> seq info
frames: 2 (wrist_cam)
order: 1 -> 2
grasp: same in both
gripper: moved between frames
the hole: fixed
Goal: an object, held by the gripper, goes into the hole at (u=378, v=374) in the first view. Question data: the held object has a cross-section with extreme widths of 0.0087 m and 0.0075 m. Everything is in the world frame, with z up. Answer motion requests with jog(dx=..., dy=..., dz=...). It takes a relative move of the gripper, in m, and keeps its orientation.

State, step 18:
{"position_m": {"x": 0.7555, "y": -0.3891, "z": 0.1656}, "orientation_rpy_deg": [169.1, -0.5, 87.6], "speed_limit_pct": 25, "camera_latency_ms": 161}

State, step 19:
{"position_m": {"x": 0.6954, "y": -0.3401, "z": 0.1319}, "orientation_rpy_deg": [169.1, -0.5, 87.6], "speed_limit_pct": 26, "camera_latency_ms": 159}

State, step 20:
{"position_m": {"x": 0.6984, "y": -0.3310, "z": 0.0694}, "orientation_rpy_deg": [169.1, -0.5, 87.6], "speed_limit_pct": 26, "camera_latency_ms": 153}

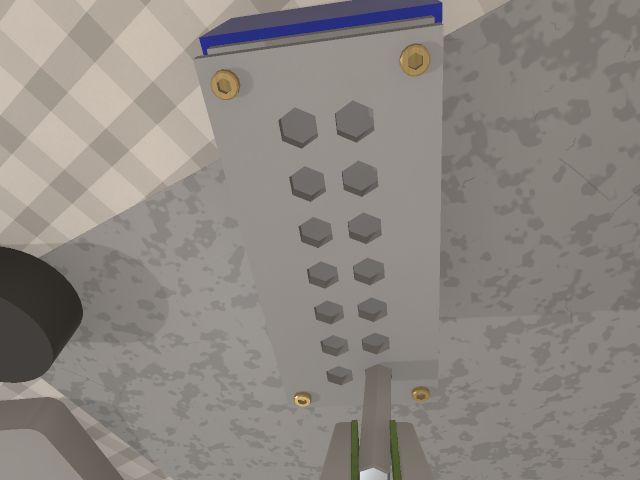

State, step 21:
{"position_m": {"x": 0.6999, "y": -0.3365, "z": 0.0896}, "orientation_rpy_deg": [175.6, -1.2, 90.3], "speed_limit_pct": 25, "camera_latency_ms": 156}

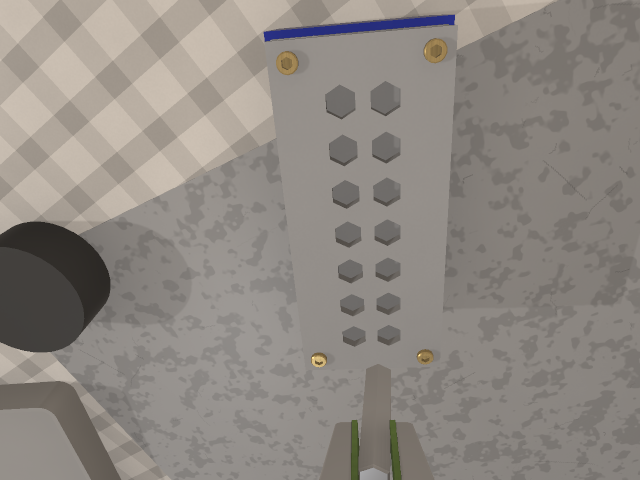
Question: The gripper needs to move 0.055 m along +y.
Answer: jog(dx=0.0000, dy=0.0550, dz=0.0000)
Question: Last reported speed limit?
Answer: 25%
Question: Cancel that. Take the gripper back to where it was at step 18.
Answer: jog(dx=0.0556, dy=-0.0526, dz=0.0760)
